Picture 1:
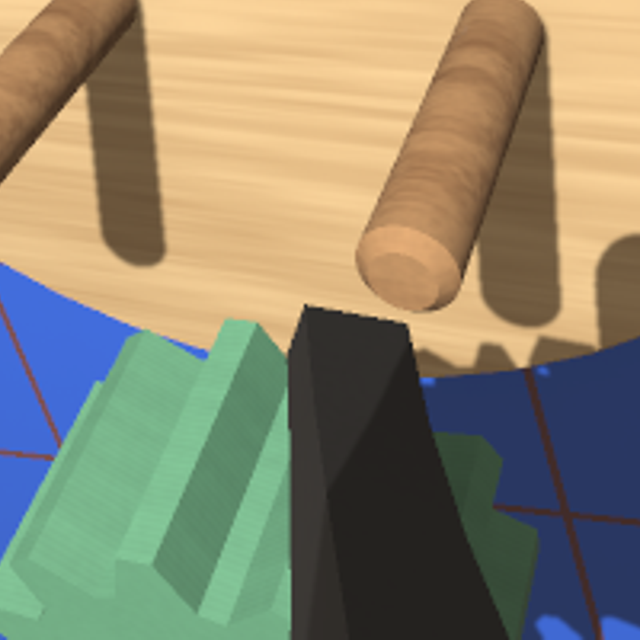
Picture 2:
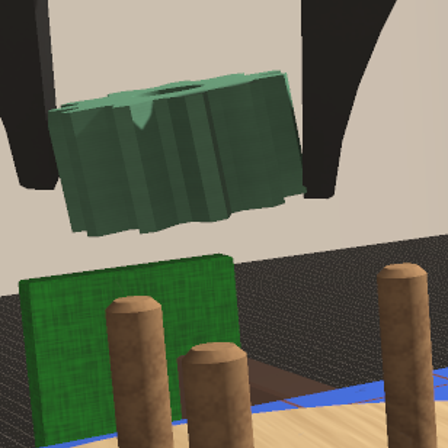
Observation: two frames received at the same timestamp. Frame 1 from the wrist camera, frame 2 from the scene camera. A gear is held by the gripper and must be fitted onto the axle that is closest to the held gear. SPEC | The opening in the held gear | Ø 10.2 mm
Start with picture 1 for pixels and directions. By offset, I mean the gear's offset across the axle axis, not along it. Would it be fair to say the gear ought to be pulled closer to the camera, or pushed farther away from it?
pulled
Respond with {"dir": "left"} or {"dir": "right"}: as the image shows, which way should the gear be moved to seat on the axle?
{"dir": "right"}
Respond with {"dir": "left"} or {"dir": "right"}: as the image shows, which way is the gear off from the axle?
{"dir": "left"}
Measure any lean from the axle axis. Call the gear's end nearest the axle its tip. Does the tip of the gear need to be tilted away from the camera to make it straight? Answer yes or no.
yes
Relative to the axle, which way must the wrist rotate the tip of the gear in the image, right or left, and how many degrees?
Right, 2.1 degrees
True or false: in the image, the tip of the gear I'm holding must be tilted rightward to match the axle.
True
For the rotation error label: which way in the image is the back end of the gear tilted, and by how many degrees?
Right, 2.1°
